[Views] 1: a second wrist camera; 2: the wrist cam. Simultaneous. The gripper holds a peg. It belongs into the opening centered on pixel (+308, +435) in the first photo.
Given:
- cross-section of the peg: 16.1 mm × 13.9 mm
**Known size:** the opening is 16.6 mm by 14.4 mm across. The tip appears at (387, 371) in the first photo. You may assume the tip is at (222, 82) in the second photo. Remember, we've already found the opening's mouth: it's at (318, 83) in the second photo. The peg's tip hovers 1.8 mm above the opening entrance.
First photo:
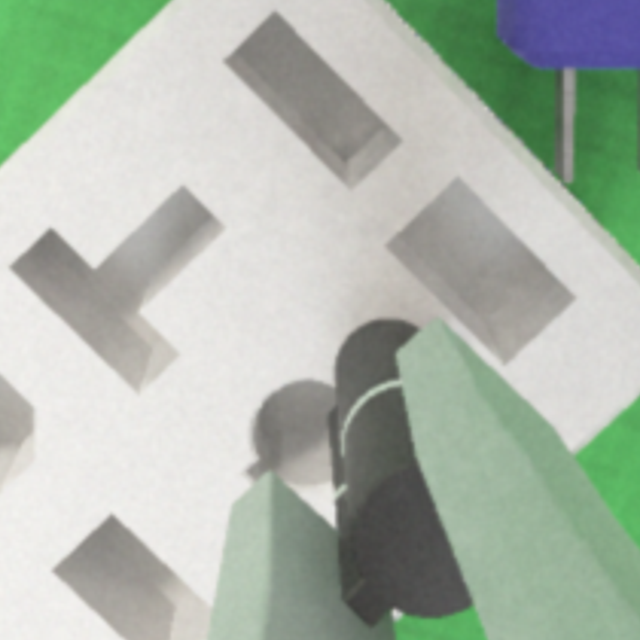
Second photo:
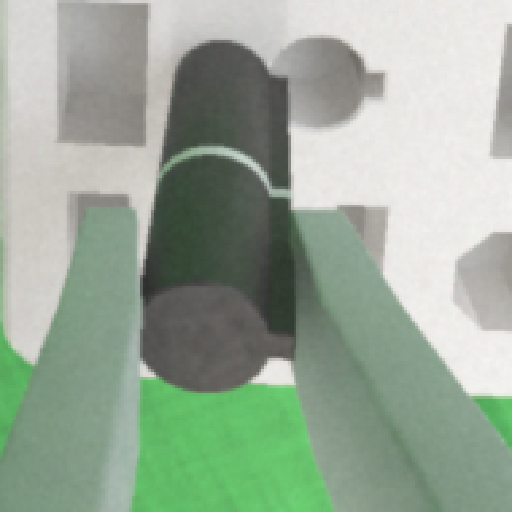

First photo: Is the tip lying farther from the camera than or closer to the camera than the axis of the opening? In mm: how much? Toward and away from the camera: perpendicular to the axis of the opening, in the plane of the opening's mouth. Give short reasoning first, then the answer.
The first photo: tip at (387, 371), opening at (308, 435)
The second photo: tip at (222, 82), opening at (318, 83)
Let g be the gap along the axis, d the offset away from the first photo's camera, and s the offset to the right in the first photo
s ≈ 11.1 mm
In the first photo it looks -7.3 mm out along the axis: 0.43 g + 0.9 d - 0.07 s = -7.3
In the second photo it looks -3.1 mm out along the axis: 0.46 g - 0.51 d - 0.73 s = -3.1
Solving: g = 1.9 mm, d = -8.1 mm
Answer: closer, 8.1 mm

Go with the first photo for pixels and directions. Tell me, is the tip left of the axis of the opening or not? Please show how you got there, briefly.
Tip at (387, 371), opening at (308, 435)
Gap along the axis ≈ 1.8 mm
Pushed straight in, it lands at (386, 365)
Its miss has a component of 85.9 px right
Scale that way ≈ 7.73 px/mm
Offset = 85.9 / 7.73 = 11.1 mm
Answer: no

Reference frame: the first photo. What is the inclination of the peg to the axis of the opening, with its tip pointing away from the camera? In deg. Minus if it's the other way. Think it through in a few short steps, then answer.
If it were straight, the peg would be seen about 23° from end-on
It's seen about 17° from end-on
Its back end leans 23 - 17 = 6° closer to the camera, so its tip points farther from the camera
Answer: 6
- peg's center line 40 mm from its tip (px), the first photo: (420, 499)
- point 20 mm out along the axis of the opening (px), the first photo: (310, 515)
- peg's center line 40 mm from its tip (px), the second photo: (206, 278)
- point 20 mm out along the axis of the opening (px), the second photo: (337, 157)
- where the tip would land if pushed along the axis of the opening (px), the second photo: (222, 76)

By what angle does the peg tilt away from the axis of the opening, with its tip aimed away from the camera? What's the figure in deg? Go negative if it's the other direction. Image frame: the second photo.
-3

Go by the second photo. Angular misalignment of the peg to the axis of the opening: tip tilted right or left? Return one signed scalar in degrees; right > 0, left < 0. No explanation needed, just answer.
5
